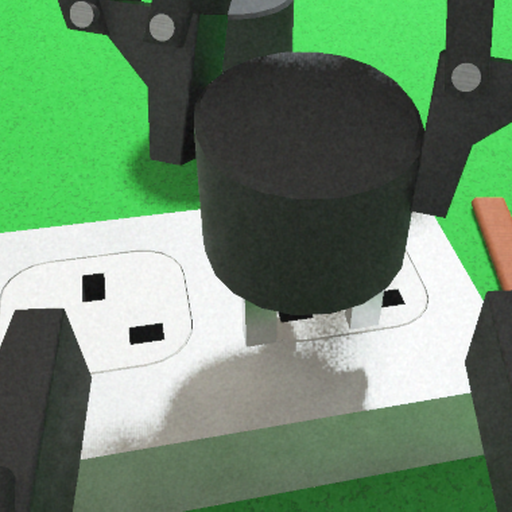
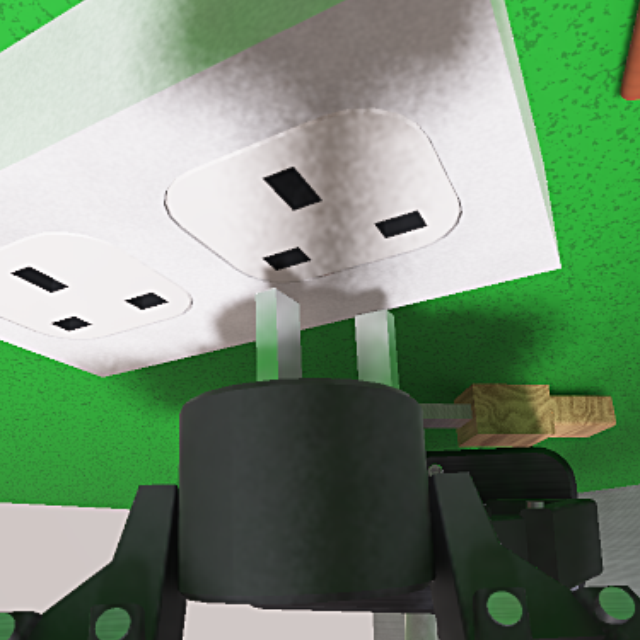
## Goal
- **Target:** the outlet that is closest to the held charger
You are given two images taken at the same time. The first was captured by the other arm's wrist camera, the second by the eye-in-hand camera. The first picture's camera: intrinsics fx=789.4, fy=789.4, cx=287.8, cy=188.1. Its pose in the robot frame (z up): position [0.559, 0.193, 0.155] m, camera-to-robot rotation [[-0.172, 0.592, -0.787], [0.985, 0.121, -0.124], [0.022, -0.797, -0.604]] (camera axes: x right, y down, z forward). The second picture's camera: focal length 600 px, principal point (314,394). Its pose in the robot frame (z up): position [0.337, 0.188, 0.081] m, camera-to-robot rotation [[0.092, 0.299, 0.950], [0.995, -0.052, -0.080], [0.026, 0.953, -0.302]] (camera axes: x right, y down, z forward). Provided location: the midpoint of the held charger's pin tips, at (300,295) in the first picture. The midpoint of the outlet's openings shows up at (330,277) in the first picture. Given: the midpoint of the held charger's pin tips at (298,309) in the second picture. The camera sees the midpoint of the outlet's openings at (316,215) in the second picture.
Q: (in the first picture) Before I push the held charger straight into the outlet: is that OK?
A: Not yet. Swing the held charger's rear end 4° away from the camera, pivoting on its tip. Shift the held charger 0.0065 m right and 0.0157 m away from the camera. Then guide it straight in.
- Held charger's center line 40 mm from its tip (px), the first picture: (306,153)
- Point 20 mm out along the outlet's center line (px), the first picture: (335,212)
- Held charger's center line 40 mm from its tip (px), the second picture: (307,532)
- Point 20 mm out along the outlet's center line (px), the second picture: (319,328)
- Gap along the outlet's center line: 0.0087 m
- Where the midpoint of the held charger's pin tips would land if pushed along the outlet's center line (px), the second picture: (298,267)
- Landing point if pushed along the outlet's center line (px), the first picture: (299,323)
